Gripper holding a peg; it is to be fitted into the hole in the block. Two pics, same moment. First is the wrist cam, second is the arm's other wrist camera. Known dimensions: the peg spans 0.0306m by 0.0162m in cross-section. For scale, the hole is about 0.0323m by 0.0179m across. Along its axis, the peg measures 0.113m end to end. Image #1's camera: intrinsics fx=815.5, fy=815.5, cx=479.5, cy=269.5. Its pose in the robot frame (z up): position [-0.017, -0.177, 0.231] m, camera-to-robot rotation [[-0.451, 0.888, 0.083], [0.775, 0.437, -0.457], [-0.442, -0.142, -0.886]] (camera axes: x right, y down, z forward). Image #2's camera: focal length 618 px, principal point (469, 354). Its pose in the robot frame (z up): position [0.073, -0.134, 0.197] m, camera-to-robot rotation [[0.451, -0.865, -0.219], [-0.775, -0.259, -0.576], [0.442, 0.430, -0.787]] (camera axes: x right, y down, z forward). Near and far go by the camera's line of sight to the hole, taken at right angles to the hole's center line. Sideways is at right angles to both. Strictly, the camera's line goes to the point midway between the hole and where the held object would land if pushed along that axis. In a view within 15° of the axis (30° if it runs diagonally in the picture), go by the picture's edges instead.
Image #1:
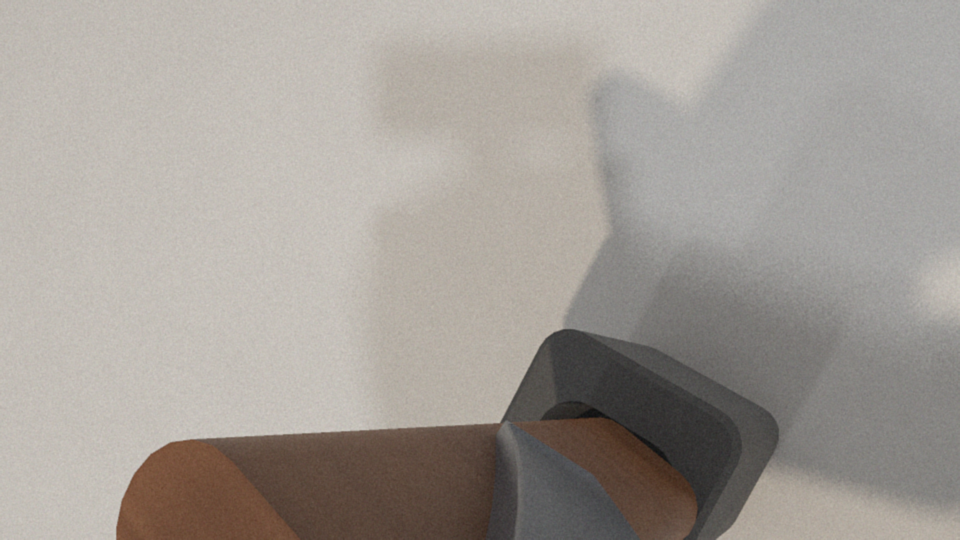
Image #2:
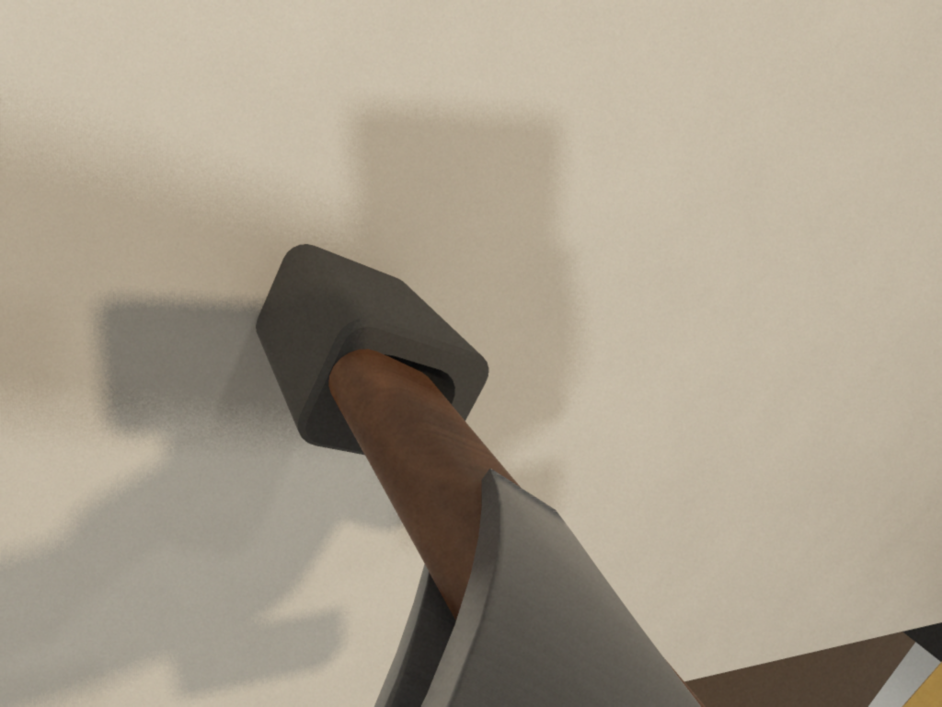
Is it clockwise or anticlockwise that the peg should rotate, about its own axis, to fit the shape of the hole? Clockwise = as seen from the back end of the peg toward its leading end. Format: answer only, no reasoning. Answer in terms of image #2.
anticlockwise
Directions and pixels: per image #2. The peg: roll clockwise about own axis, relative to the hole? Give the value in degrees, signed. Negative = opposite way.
8
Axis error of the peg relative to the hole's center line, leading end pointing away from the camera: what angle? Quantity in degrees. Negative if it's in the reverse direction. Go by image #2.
0
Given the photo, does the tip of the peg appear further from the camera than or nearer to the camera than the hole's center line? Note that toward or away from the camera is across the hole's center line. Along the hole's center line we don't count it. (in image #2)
nearer
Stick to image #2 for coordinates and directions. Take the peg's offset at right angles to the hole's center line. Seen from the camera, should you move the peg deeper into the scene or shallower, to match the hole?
Deeper
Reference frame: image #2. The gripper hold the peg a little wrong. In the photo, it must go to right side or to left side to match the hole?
Right side
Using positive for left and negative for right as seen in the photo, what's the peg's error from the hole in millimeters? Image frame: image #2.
+3.6 mm
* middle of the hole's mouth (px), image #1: (601, 462)
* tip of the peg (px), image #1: (627, 480)
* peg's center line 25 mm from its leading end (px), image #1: (587, 492)
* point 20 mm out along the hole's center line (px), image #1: (568, 469)
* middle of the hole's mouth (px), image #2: (403, 392)
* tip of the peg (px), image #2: (383, 387)
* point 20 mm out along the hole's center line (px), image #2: (432, 431)
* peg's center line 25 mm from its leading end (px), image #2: (419, 440)
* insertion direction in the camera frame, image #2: [-0.44, -0.43, 0.79]
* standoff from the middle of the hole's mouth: 1.1 mm
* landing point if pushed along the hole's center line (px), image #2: (381, 385)
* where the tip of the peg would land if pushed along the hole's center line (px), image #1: (629, 480)
